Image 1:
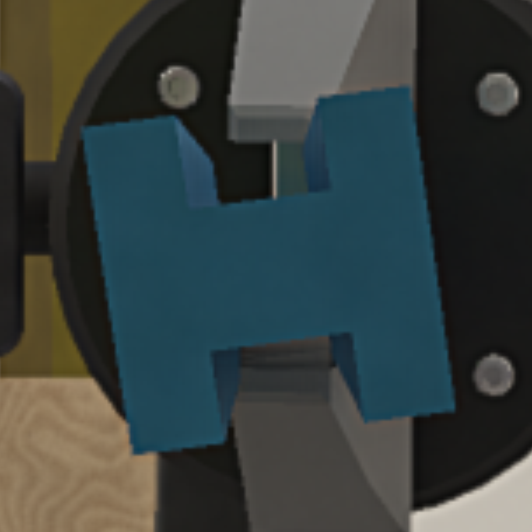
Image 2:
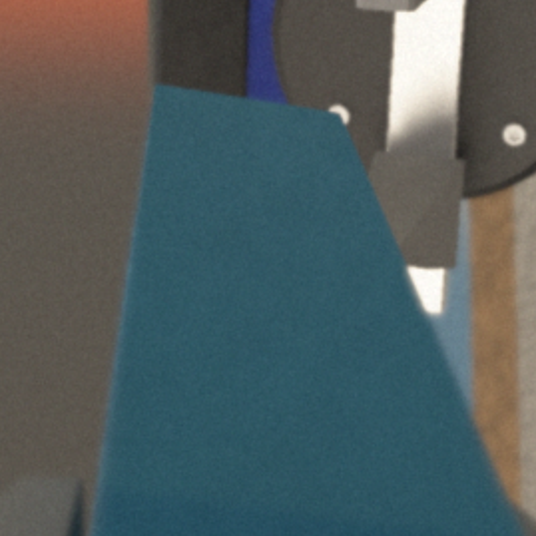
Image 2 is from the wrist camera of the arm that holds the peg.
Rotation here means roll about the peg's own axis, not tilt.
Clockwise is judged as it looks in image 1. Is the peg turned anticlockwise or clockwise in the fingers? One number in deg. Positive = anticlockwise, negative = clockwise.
8
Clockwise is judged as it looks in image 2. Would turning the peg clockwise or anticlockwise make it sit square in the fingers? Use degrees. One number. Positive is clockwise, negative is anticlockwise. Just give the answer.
-8
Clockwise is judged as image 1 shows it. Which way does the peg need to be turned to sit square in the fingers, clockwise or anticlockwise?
Clockwise
